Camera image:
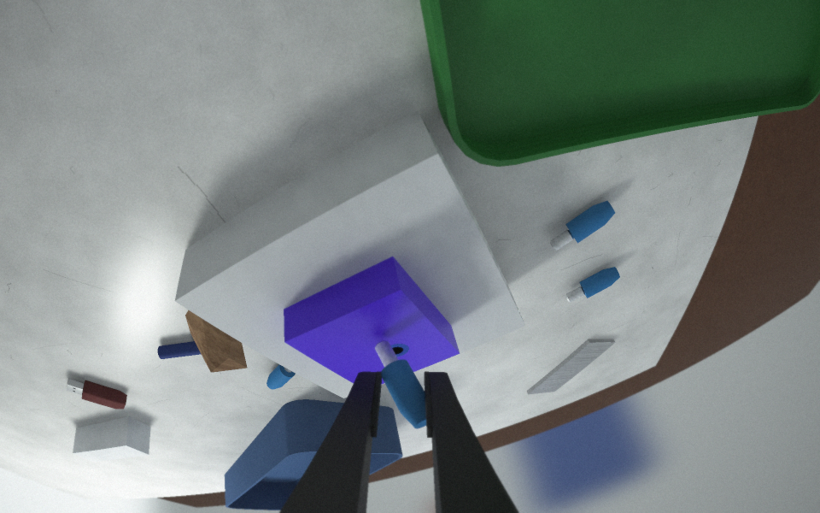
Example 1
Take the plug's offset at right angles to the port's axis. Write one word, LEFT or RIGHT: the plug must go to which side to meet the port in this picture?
RIGHT
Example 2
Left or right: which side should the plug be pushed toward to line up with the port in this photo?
right
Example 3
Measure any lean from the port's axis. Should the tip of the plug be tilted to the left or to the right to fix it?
The tip should be tilted to the right.
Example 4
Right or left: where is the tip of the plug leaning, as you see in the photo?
left
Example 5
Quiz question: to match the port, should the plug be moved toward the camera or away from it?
Away from it
